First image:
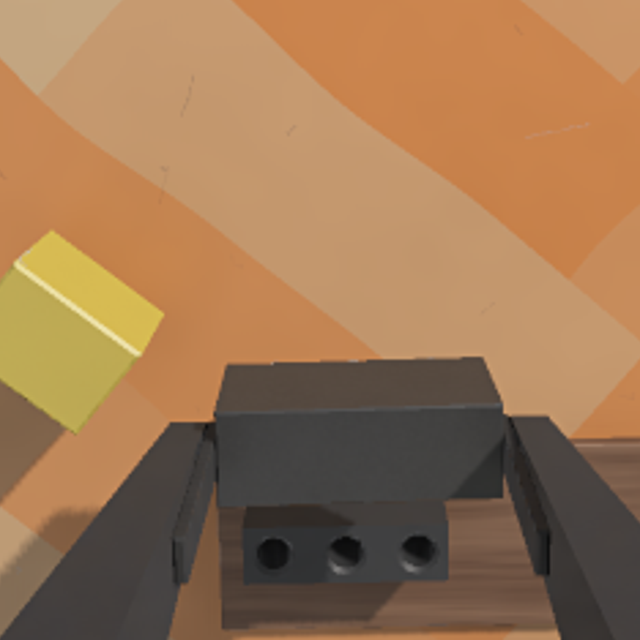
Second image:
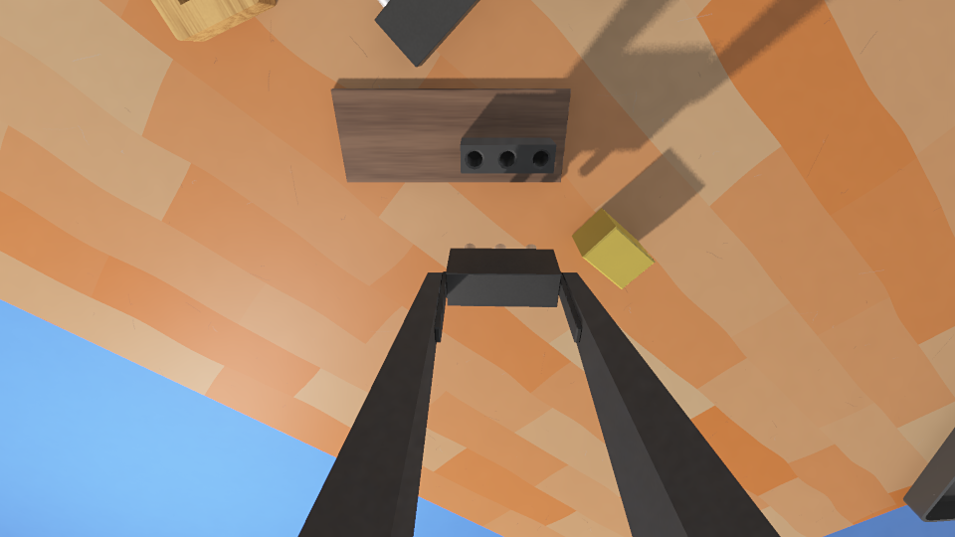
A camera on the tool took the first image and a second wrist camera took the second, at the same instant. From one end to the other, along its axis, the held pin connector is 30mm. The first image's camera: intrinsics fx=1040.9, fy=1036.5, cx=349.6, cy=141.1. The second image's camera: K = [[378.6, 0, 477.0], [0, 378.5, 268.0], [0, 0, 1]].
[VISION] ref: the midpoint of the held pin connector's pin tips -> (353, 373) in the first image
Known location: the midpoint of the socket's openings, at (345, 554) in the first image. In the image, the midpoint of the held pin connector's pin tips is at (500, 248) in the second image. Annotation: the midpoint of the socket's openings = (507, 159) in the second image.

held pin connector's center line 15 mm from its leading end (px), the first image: (356, 411)
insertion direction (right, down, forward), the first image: [0.00, -0.15, 0.99]
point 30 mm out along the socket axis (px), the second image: (514, 185)
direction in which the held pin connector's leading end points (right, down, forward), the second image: [0.02, -0.51, 0.86]
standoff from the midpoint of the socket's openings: 5.1 mm
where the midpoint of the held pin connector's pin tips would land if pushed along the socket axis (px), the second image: (499, 243)
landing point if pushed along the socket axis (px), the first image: (353, 361)

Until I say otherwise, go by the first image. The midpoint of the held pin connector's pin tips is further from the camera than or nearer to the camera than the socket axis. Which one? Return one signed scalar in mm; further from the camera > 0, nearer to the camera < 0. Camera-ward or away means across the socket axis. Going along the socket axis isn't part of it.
-33.7

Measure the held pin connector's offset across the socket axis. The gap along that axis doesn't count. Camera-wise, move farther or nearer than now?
Farther

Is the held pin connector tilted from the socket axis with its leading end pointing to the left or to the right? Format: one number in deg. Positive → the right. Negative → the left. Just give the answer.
-1

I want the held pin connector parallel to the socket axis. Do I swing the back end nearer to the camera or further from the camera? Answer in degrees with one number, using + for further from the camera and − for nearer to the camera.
+1
